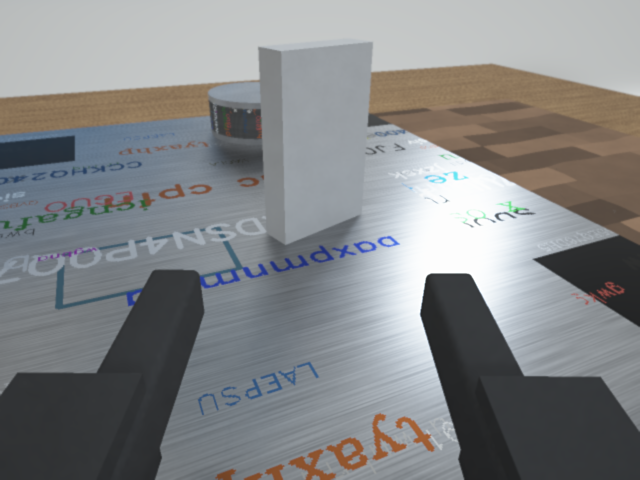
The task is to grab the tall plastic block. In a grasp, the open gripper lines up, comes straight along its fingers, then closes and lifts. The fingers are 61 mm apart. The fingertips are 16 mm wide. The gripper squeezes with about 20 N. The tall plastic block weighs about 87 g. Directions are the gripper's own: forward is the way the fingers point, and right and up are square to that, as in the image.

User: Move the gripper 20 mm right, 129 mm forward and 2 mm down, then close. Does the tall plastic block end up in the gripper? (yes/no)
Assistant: no

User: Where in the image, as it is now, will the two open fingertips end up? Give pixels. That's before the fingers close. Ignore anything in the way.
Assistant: (294, 148) and (411, 150)

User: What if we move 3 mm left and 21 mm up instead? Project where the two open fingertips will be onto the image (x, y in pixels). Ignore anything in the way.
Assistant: (183, 224) and (421, 227)

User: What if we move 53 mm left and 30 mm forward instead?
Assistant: (63, 237) and (247, 239)

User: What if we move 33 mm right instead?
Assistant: (321, 293) and (538, 295)

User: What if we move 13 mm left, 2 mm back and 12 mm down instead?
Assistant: (158, 331) and (371, 333)

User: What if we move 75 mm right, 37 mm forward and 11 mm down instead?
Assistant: (437, 260) and (605, 261)

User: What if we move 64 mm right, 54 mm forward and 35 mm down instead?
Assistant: (392, 285) and (537, 287)

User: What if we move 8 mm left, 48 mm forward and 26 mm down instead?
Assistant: (215, 273) and (369, 275)
